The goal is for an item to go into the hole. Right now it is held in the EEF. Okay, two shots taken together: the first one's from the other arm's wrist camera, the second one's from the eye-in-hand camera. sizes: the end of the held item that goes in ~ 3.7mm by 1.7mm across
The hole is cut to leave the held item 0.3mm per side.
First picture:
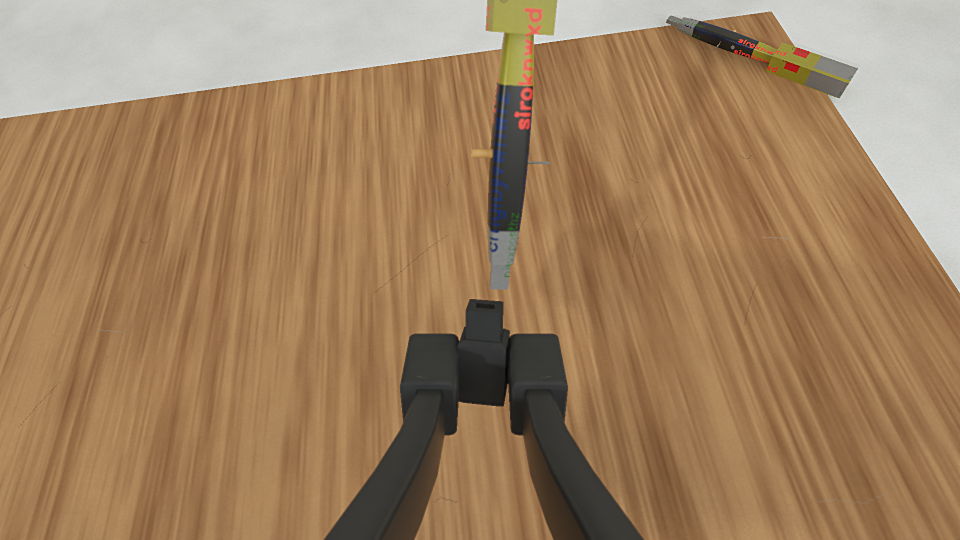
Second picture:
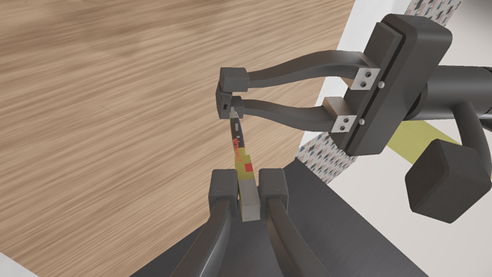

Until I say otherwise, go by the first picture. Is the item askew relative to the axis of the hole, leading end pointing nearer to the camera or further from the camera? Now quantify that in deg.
0 deg
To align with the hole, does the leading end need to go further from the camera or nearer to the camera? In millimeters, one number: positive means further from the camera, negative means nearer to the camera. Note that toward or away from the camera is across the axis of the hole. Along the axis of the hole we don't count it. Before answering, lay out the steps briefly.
The first picture: leading end at (498, 287), hole at (484, 305)
The second picture: leading end at (232, 109), hole at (225, 107)
Let g be the gap along the axis, d the offset away from the first picture's camera, and s the offset to the right in the first picture
s ≈ 2.8 mm
In the first picture it looks 3.8 mm out along the axis: 0.89 g + 0.46 d - 0.01 s = 3.8
In the second picture it looks 4.2 mm across the axis (right is positive): -0.97 d + 0.22 s = 4.2
Solving: g = 6.2 mm, d = -3.7 mm
=> 3.7
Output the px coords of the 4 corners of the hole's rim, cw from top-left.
(476, 302), (495, 304), (493, 308), (474, 307)
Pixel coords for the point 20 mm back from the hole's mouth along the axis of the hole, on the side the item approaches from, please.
(486, 218)
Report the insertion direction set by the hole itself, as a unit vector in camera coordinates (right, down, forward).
[-0.02, 0.91, 0.41]
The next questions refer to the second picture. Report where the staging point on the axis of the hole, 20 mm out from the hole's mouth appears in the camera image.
(227, 126)
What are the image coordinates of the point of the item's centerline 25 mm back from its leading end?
(236, 133)
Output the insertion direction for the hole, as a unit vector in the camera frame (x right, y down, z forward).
[-0.13, -0.66, 0.74]
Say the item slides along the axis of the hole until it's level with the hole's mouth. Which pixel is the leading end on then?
(231, 103)
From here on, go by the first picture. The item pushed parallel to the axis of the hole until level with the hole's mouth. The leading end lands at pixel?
(497, 314)
